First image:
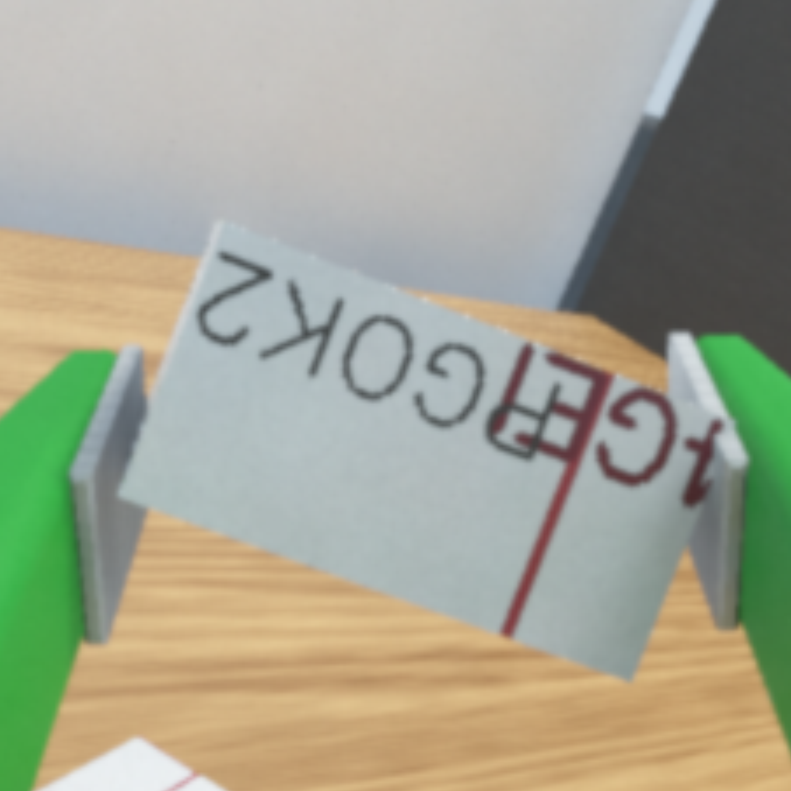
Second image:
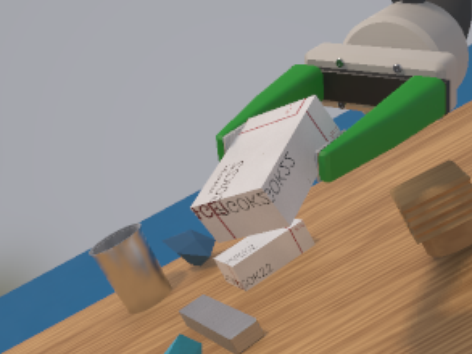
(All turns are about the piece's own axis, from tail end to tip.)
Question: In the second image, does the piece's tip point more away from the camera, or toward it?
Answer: toward
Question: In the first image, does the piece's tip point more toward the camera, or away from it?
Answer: away
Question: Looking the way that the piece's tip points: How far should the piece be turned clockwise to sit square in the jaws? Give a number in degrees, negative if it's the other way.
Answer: -23
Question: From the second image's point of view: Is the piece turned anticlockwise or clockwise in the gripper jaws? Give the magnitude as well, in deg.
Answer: anticlockwise, 23°
